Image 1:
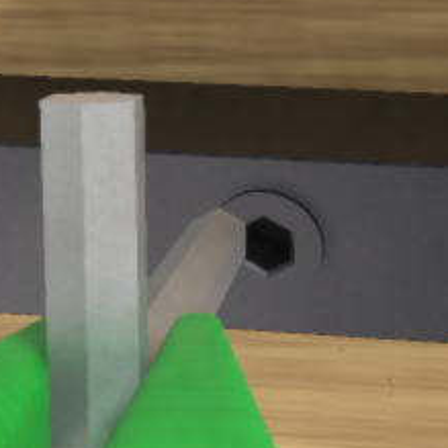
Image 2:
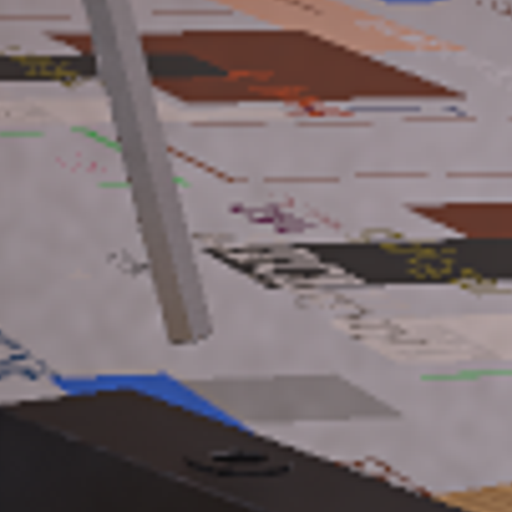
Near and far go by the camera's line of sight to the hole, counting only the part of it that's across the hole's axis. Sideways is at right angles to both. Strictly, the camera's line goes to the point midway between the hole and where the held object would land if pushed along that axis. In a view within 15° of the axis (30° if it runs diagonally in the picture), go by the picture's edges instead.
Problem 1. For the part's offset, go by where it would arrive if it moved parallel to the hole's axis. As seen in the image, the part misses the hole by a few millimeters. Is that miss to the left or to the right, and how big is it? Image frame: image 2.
To the left, 8.8 mm
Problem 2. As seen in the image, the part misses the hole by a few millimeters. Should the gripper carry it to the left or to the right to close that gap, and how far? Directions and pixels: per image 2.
To the right, 8.8 mm
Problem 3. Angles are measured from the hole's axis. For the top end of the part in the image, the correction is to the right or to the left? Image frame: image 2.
right
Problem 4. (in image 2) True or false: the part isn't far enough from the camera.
True
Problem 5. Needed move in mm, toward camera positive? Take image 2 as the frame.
-7.6 mm
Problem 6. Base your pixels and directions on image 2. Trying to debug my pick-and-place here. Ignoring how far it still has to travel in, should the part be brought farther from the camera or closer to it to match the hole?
Farther
